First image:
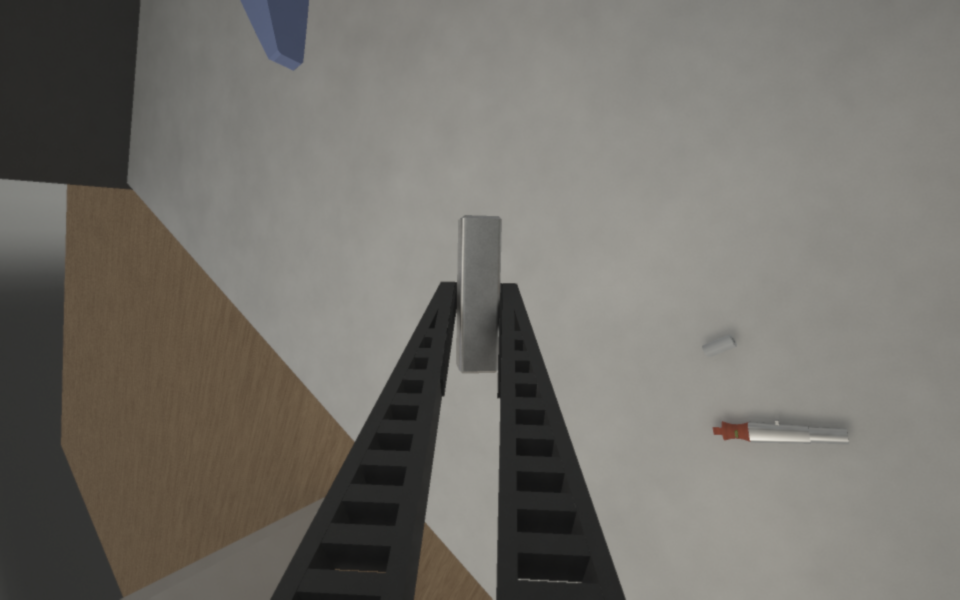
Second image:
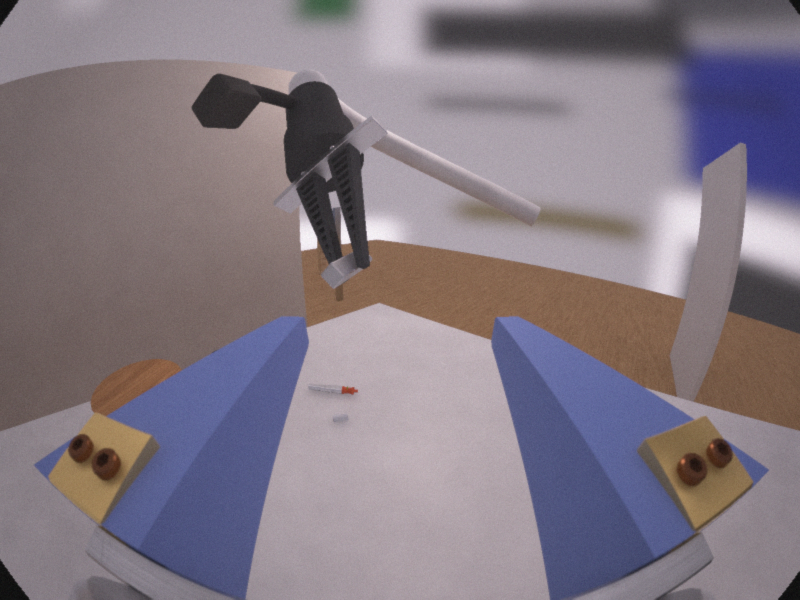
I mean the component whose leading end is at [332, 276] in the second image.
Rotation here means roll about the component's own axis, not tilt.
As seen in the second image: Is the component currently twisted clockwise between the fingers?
no
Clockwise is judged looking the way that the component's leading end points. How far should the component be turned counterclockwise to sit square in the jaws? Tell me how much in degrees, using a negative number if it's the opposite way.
12
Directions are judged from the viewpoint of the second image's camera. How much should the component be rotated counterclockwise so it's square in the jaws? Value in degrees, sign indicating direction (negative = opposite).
-12
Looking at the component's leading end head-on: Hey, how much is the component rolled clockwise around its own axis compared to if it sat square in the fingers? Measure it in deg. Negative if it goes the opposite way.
-12
